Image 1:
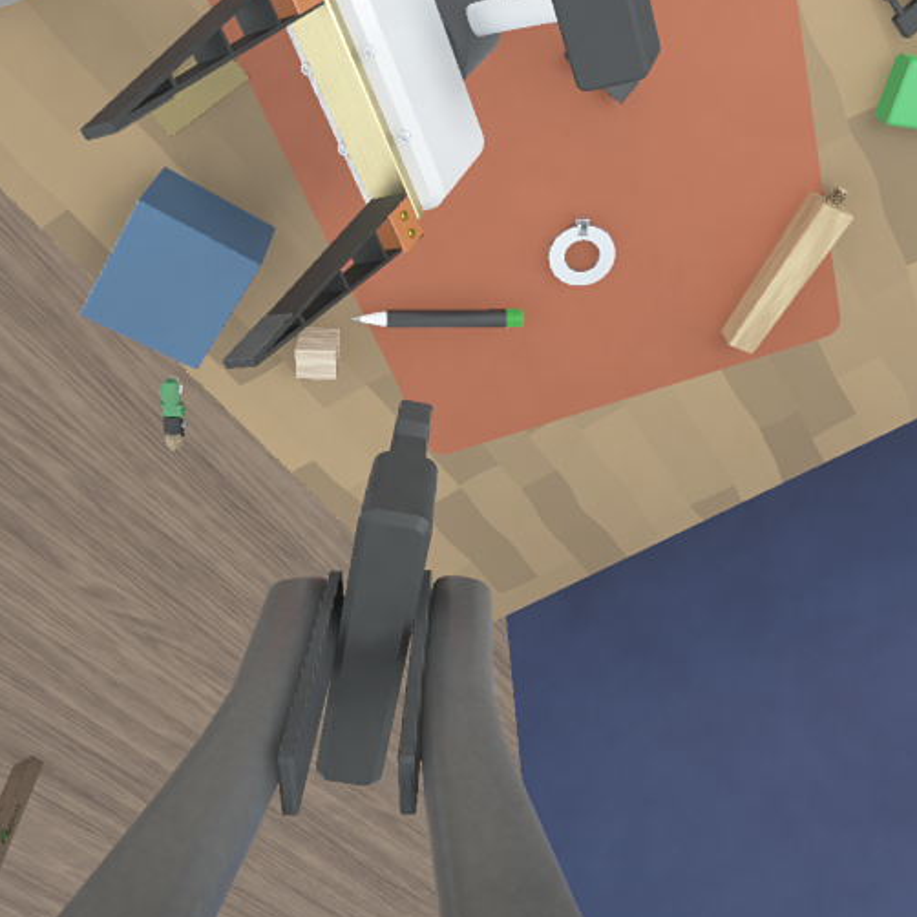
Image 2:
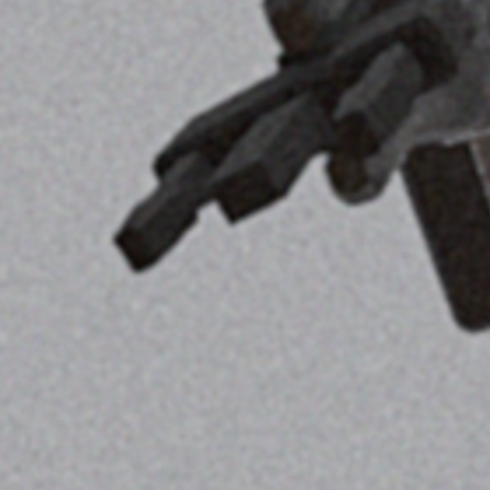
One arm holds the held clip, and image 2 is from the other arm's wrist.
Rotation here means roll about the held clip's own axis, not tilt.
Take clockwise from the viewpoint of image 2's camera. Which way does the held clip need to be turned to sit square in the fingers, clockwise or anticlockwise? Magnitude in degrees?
11° clockwise
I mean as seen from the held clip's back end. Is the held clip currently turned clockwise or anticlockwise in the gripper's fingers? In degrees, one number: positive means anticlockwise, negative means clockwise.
-11
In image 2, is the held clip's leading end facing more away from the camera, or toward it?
toward
